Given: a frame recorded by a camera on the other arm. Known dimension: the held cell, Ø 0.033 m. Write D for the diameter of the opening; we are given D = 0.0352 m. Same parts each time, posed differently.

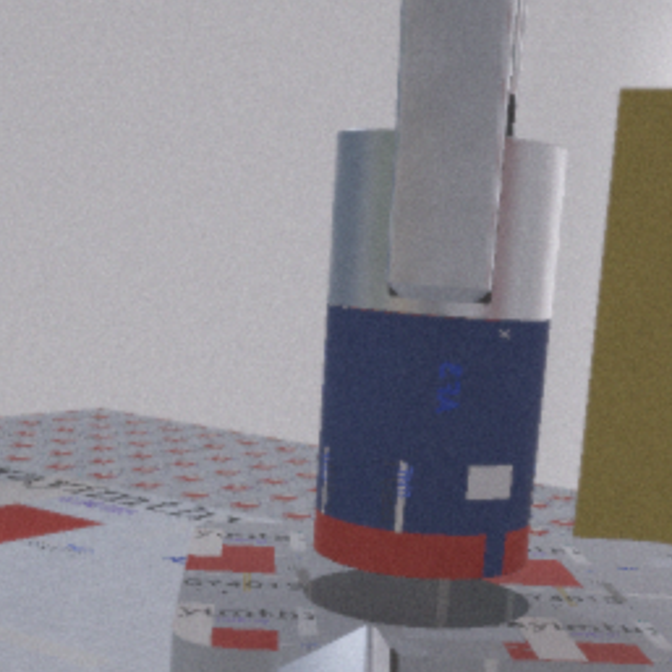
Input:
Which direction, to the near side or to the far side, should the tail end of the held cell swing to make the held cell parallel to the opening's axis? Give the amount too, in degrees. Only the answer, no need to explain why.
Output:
0°
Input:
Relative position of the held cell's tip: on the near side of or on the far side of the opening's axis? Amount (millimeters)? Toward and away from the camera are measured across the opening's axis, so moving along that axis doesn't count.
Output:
0 mm
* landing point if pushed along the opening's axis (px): (416, 596)

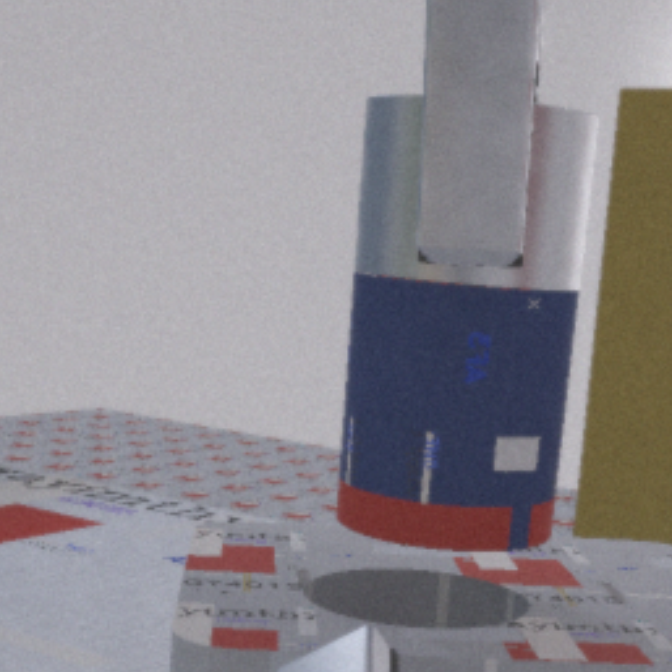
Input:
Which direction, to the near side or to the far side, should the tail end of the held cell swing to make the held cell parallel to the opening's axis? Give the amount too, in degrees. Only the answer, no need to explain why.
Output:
1° to the far side
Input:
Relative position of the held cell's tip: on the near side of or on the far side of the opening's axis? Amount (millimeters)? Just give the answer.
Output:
0 mm
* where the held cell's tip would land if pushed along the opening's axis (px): (437, 598)

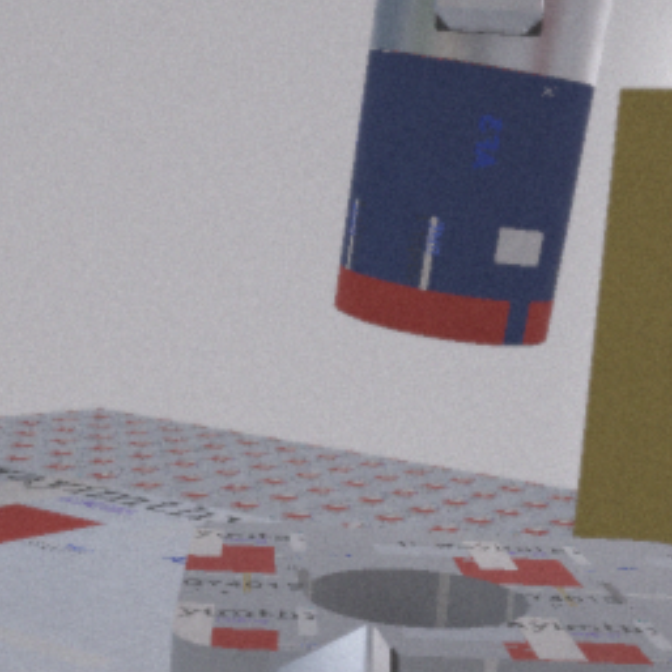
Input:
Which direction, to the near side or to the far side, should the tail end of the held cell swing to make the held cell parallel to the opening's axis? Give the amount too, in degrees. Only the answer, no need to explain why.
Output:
6° to the far side
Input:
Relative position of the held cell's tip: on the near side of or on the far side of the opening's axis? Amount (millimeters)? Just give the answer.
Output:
7 mm to the far side
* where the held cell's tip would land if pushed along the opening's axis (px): (419, 584)

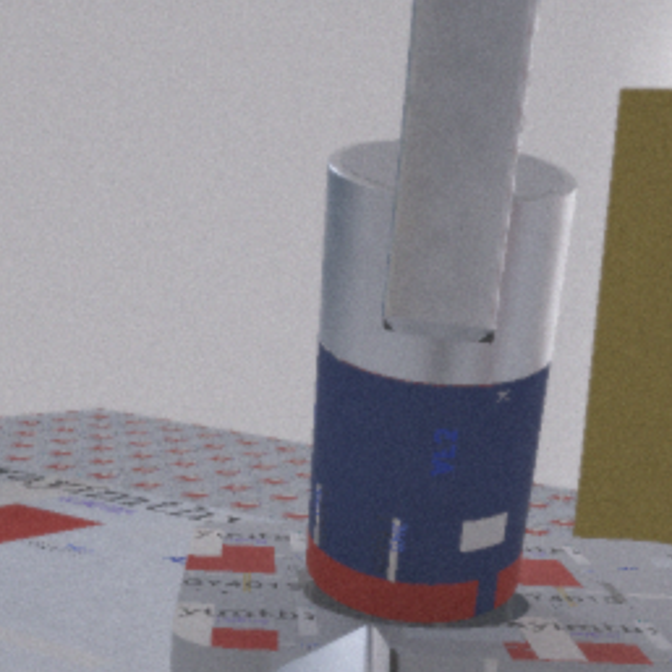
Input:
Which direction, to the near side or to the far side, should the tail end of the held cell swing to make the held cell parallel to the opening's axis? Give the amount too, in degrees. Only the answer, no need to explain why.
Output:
16° to the far side
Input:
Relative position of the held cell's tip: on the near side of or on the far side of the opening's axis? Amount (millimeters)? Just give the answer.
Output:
0 mm
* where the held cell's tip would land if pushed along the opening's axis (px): (410, 595)

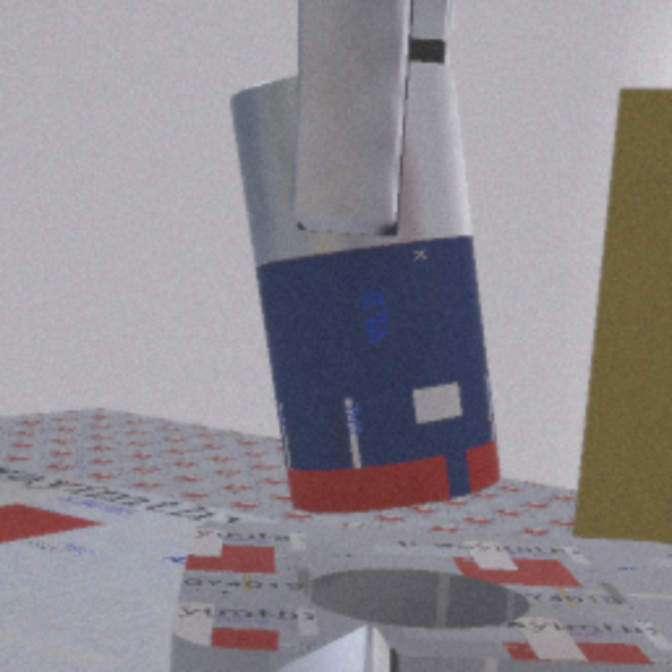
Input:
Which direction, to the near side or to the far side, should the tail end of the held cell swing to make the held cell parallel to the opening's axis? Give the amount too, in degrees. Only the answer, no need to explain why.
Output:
1° to the near side
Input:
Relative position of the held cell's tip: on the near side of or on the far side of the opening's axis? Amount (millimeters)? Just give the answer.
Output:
5 mm to the far side
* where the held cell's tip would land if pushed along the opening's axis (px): (389, 586)

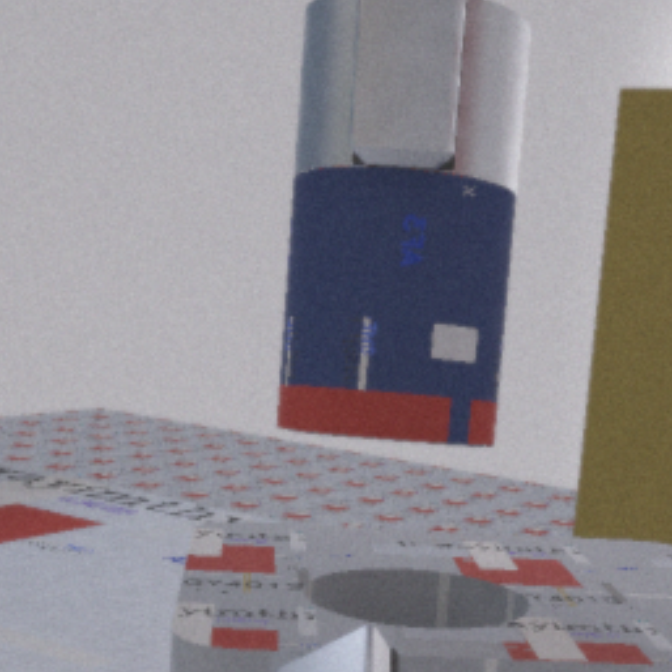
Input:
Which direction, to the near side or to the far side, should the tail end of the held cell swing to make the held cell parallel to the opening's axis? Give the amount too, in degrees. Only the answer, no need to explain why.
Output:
7° to the near side
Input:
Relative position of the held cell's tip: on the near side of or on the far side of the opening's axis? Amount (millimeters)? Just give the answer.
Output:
1 mm to the far side
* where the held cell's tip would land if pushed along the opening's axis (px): (374, 591)

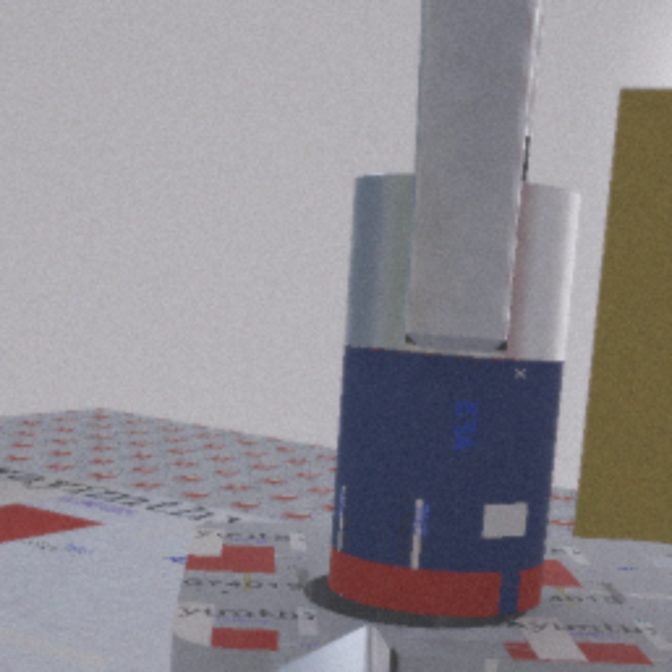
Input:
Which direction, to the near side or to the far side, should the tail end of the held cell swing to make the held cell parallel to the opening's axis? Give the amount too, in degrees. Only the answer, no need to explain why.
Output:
2° to the near side
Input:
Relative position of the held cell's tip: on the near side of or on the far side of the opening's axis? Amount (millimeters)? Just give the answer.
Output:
0 mm
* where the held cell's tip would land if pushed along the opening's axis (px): (433, 597)

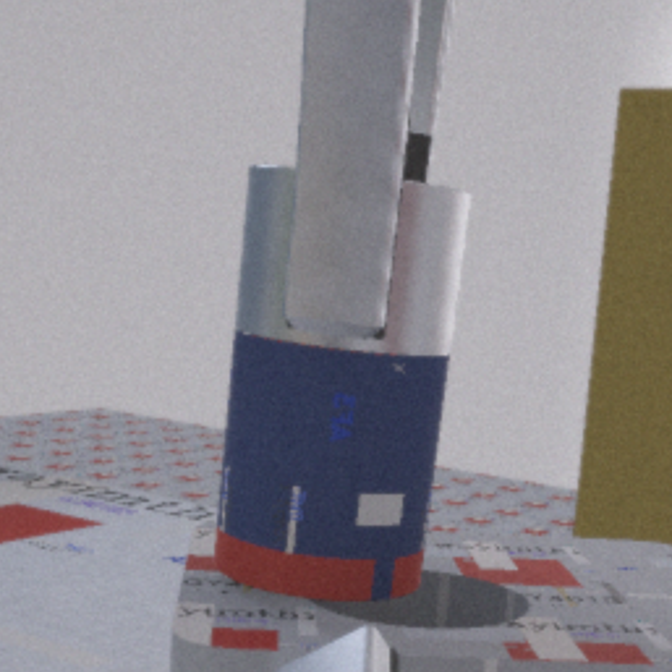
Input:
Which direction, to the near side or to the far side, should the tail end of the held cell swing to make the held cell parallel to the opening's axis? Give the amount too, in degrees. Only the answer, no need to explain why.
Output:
0°
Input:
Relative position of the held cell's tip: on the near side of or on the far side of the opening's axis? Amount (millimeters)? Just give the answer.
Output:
7 mm to the far side
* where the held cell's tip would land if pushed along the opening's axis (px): (316, 578)
